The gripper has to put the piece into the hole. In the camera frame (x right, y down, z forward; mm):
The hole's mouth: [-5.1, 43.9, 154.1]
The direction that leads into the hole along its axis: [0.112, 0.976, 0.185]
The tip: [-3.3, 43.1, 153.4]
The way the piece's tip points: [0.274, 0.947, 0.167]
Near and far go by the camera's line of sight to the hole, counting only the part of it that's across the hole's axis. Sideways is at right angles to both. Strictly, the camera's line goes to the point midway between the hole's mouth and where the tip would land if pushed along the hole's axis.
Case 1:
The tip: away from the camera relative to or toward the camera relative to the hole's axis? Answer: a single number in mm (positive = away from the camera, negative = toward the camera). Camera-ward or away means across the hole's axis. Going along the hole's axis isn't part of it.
-0.6

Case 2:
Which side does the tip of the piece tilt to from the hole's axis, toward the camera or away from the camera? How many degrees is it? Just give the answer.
Toward, 2°

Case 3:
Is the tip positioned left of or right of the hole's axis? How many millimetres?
Right, 1.8 mm

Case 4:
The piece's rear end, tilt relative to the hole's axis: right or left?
Left
